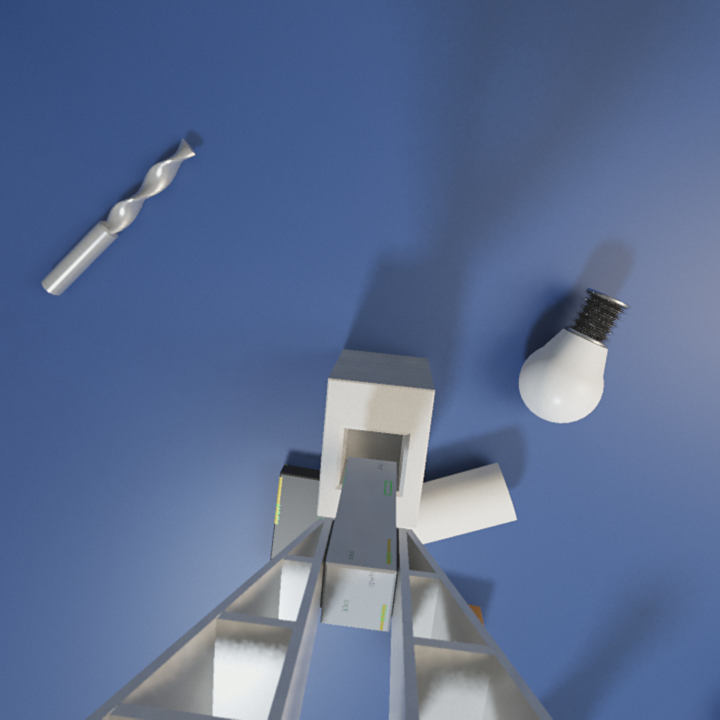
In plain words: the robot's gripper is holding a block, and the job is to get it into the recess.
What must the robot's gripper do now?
It's lined up and straight, so push it straight in.
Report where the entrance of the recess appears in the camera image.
[371, 461]
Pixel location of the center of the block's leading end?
[370, 480]
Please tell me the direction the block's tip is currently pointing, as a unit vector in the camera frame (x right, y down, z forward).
[0.07, -0.23, 0.97]
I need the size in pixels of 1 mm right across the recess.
2.9
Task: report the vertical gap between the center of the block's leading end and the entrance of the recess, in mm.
13.7 mm
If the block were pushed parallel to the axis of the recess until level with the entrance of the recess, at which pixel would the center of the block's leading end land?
[372, 462]
